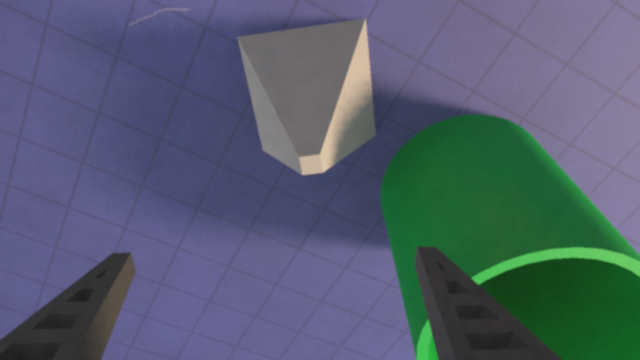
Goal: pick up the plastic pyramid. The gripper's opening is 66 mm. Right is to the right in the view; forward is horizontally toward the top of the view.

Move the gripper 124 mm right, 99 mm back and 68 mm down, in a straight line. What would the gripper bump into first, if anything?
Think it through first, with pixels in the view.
Path of the gripper's tip: [275, 259] to [561, 324]
Height above the table: 101 mm to 33 mm
After 31 mm, a finger hits the mug at [497, 275].
Answer: The mug

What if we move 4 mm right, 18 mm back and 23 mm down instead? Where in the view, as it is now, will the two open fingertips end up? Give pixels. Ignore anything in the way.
[183, 257] and [408, 252]

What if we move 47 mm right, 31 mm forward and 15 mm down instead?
[336, 109] and [622, 104]
